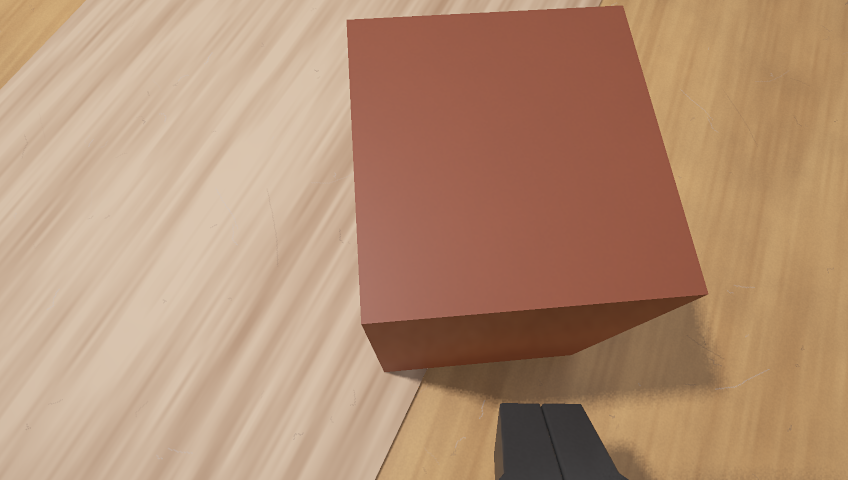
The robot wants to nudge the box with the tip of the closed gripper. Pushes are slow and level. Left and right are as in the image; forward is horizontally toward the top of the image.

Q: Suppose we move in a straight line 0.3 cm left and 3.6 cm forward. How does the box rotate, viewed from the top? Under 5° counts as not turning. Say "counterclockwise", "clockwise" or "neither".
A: neither

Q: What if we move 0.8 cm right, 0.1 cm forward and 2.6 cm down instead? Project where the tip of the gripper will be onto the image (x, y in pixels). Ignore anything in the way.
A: (540, 426)

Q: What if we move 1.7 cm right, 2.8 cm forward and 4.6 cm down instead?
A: (547, 342)
